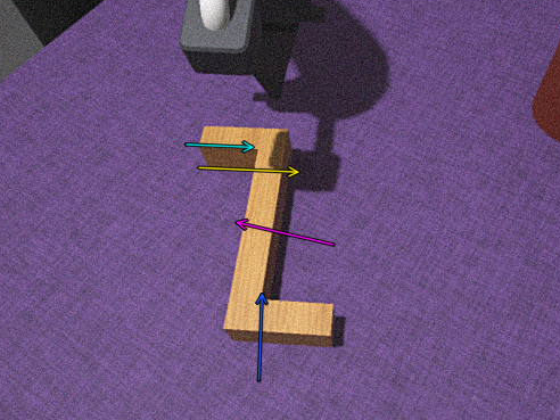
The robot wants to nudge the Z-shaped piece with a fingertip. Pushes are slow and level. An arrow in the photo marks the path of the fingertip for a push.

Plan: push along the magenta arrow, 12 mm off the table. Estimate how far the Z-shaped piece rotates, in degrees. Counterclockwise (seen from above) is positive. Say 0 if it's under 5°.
0

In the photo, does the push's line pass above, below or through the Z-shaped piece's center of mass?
Through it

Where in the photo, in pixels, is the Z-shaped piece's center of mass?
(262, 227)

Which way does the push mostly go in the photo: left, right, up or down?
left

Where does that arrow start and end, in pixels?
From (333, 244) to (237, 222)
